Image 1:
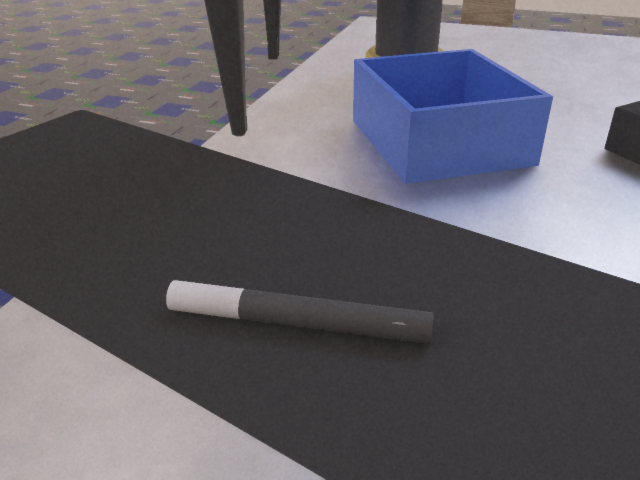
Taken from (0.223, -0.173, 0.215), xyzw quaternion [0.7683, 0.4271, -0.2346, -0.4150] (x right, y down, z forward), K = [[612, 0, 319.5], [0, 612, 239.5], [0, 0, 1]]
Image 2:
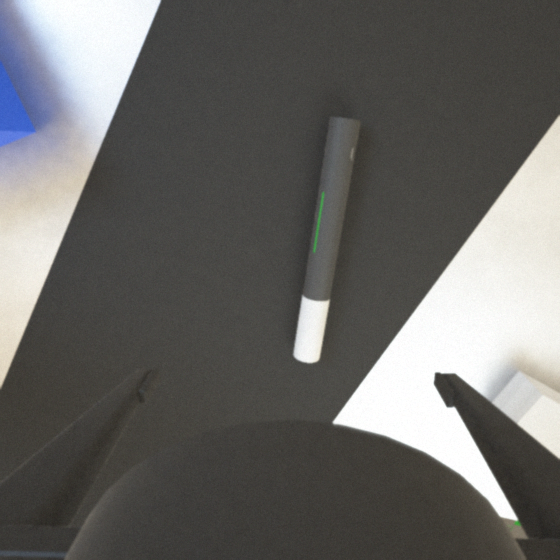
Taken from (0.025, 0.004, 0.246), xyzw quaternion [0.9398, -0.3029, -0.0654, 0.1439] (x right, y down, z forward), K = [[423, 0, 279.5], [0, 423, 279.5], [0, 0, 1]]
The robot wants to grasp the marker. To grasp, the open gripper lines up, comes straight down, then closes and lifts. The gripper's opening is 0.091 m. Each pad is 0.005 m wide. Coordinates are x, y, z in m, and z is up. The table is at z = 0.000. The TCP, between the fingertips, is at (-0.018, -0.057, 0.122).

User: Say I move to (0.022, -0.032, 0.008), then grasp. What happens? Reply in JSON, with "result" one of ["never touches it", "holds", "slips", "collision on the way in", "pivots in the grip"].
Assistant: {"result": "holds"}

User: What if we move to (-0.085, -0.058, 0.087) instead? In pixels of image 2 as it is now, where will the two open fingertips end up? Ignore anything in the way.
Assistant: (74, 409) and (277, 412)

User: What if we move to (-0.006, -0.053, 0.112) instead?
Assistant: (189, 335) and (452, 337)

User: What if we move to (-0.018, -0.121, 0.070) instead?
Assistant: (278, 414) and (467, 417)

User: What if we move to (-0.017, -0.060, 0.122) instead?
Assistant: (169, 377) and (442, 381)
